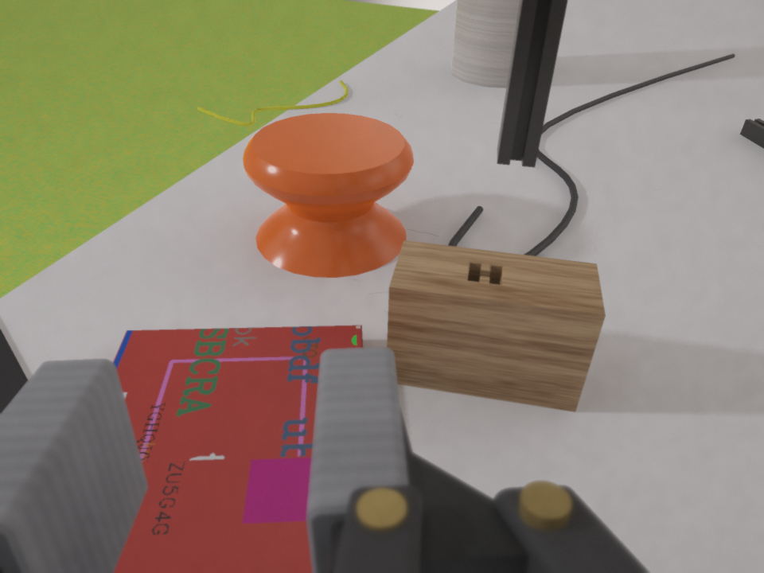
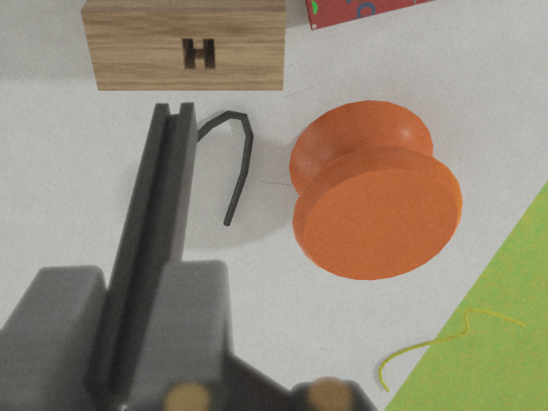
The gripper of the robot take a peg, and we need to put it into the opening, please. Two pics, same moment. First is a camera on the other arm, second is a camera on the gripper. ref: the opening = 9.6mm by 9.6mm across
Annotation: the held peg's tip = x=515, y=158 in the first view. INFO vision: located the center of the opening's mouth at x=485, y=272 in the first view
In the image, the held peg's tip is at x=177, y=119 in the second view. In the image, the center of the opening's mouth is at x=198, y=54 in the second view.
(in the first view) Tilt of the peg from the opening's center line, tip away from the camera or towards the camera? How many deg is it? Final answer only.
0.4° towards
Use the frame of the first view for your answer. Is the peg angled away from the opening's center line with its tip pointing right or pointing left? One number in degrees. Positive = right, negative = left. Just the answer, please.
-0.5
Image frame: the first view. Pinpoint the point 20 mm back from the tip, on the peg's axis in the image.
x=529, y=78
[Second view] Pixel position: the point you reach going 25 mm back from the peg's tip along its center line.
x=165, y=181
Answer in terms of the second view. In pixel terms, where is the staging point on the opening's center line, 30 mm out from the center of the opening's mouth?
x=191, y=105
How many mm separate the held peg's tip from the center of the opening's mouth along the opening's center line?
36 mm
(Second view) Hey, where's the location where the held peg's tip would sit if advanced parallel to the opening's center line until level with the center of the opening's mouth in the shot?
x=188, y=56
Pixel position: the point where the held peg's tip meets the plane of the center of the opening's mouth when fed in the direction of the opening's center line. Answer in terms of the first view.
x=496, y=272
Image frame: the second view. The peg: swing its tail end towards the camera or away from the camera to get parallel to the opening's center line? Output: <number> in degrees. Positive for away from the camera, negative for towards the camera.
-0.5
